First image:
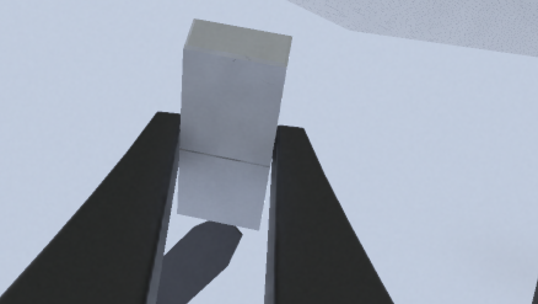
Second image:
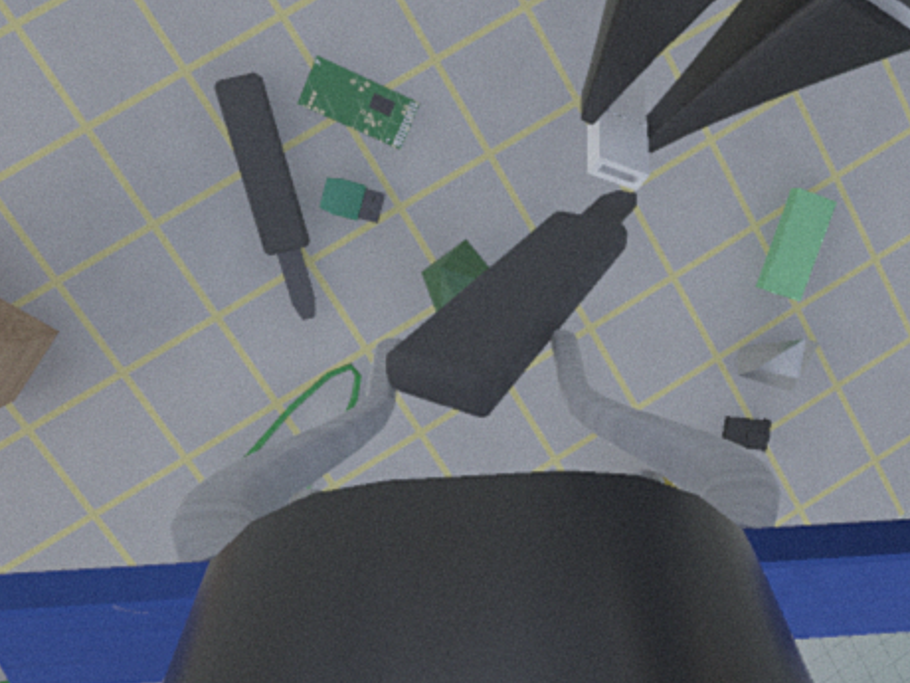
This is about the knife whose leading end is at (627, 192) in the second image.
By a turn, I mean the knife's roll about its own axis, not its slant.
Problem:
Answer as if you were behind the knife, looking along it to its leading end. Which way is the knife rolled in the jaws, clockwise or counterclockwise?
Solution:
Clockwise

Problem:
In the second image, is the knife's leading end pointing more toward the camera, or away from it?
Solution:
Away

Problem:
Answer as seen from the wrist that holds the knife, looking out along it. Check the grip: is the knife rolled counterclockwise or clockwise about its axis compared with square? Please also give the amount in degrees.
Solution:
Clockwise, 4°
